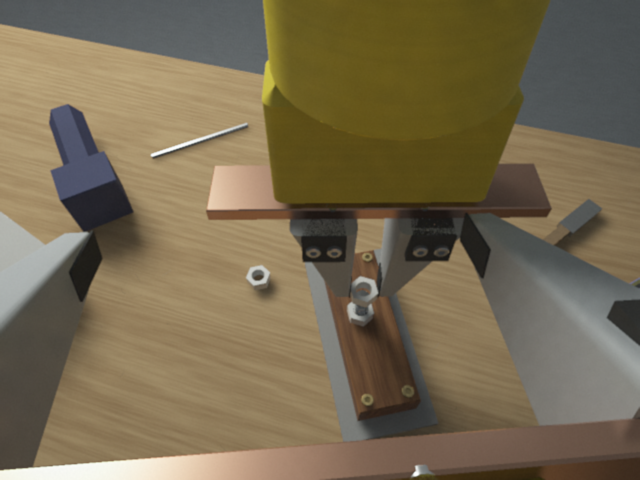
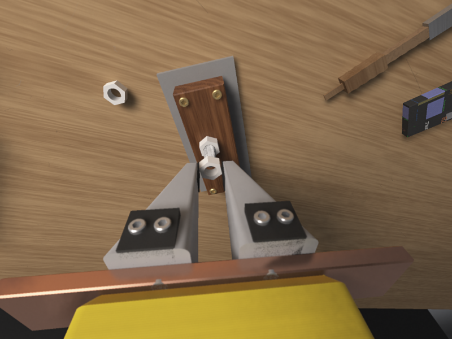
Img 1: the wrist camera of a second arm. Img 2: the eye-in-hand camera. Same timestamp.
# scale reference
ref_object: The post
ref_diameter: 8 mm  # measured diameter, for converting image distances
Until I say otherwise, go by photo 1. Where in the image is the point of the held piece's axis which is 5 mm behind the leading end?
(363,290)
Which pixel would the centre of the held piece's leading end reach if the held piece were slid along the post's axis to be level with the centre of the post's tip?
(362,296)
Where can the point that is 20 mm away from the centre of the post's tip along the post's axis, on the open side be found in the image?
(365,277)
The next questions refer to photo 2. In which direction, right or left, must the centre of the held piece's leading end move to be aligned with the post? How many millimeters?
0.0 mm
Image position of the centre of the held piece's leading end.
(210,164)
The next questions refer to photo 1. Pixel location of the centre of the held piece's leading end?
(362,295)
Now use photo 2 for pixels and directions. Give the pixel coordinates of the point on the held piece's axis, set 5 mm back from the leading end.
(210,169)
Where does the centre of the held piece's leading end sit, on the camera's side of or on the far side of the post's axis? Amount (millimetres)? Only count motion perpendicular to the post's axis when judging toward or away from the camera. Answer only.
0.0 mm
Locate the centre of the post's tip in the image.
(210,163)
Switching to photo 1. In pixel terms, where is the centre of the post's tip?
(362,296)
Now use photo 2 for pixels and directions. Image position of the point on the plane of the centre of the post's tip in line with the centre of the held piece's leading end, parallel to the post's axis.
(210,163)
